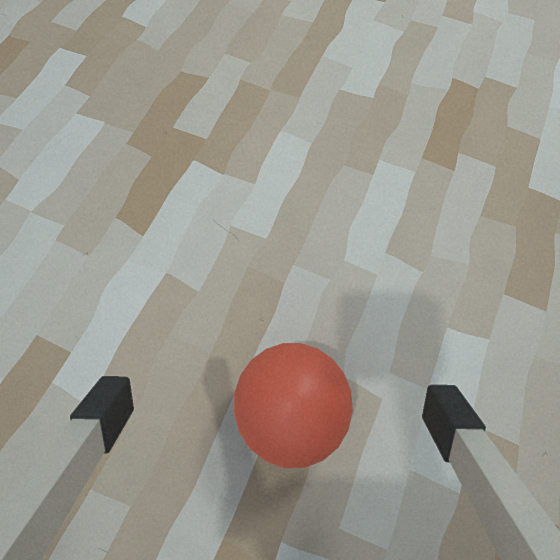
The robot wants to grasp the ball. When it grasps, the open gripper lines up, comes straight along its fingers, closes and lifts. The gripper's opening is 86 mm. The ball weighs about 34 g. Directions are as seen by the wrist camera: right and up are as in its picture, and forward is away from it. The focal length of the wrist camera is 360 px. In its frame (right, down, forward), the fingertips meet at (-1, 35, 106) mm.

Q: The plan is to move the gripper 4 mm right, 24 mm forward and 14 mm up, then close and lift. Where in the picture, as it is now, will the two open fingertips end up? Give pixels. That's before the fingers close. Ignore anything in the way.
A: (170, 334) and (408, 340)

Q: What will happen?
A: The fingers miss it, and close on air.
